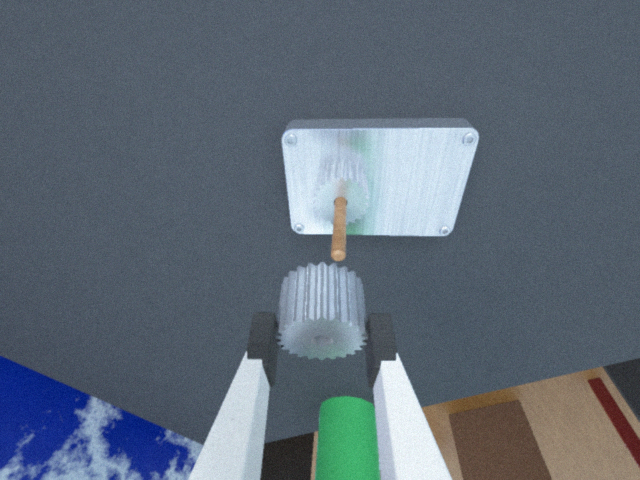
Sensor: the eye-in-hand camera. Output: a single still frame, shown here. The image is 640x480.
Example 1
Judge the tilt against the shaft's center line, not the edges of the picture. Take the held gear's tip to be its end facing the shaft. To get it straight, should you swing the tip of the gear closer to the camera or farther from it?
farther
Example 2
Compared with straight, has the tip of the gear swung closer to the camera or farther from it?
closer
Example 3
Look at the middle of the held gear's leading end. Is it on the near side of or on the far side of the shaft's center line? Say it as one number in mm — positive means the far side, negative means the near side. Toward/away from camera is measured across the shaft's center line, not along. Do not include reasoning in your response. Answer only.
-2.1
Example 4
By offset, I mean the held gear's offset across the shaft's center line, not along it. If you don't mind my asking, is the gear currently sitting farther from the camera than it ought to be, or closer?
closer
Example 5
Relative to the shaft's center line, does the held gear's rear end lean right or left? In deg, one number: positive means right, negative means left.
+3.7
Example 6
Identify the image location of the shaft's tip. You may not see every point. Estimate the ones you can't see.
[338, 257]
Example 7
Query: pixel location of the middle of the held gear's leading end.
[322, 288]
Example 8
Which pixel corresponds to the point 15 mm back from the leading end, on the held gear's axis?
[321, 323]
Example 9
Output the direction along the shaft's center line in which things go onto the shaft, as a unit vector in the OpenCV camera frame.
[0.07, -0.63, 0.77]
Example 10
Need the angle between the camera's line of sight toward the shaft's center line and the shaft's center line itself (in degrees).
41.6
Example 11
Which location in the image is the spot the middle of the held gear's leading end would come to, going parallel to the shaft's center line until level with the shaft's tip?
[325, 253]
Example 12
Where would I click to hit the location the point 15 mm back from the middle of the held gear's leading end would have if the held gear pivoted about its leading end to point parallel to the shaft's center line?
[319, 320]
